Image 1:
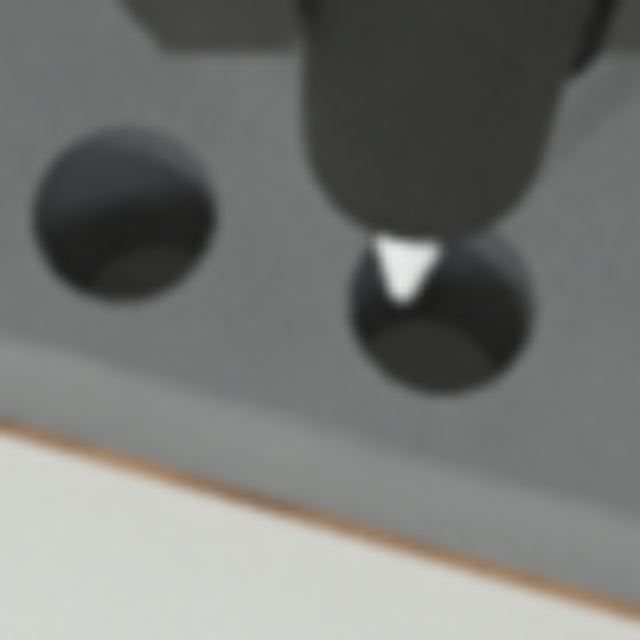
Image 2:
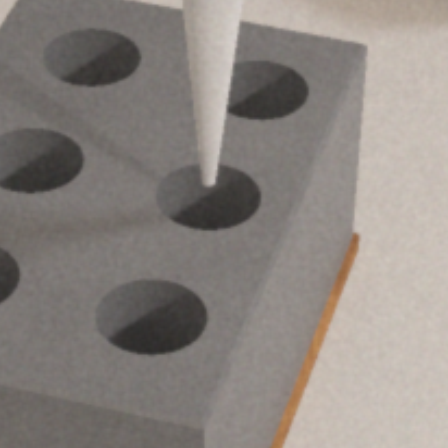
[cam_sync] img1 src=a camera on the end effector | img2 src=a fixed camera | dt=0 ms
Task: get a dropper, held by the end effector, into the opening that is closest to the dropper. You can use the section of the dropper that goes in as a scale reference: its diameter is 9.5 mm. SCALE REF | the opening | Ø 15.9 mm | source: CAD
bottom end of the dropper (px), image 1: (402, 285)
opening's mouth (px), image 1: (442, 303)
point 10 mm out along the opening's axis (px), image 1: (448, 272)
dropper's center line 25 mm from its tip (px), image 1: (415, 194)
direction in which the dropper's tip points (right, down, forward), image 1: [0.00, 0.33, 0.94]
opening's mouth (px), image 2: (208, 196)
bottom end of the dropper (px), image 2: (208, 182)
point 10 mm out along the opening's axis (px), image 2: (209, 143)
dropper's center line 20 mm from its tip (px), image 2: (210, 71)
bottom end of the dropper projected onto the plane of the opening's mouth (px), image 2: (207, 211)
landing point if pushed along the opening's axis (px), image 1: (400, 302)
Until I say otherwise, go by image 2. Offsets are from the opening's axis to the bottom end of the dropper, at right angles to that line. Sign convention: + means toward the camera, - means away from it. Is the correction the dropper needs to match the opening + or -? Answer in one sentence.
The correction is -.
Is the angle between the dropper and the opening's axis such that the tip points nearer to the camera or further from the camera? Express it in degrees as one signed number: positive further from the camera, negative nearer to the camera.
0
